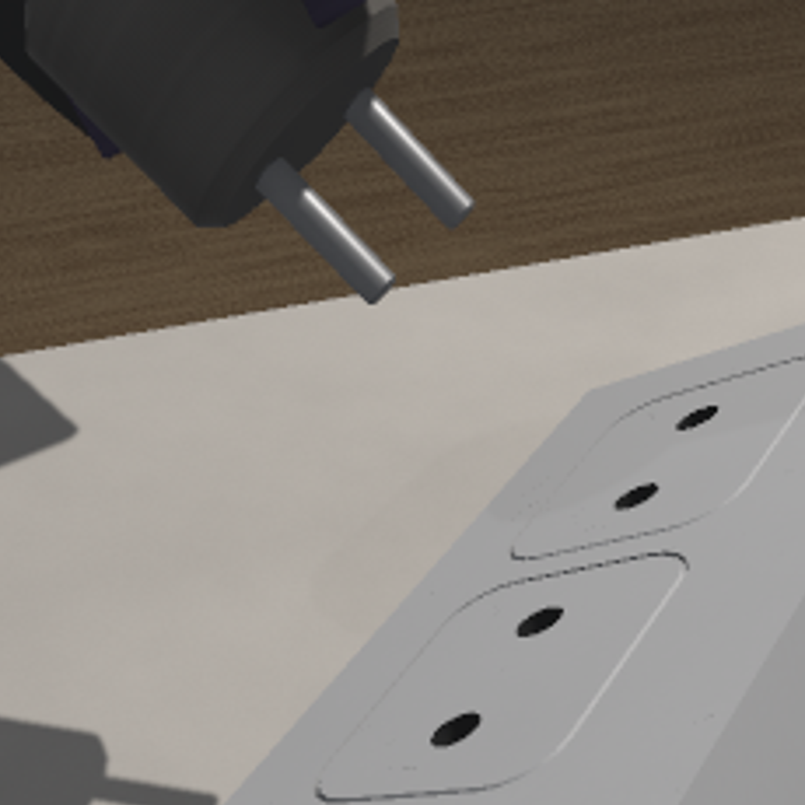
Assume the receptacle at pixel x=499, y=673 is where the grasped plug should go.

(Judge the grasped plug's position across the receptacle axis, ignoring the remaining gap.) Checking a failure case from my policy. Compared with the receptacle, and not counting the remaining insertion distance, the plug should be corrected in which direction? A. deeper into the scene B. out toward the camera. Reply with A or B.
B
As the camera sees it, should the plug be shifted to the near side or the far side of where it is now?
the near side
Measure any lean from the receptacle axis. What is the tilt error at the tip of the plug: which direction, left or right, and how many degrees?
Right, 17.1°
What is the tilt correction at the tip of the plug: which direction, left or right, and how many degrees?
Left, 17.1°
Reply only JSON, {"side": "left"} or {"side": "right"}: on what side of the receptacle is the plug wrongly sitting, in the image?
{"side": "right"}
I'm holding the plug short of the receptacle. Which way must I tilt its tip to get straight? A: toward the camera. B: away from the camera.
B
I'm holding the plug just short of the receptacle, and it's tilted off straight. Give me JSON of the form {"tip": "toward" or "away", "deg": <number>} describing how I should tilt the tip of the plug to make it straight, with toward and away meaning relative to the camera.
{"tip": "away", "deg": 13.0}
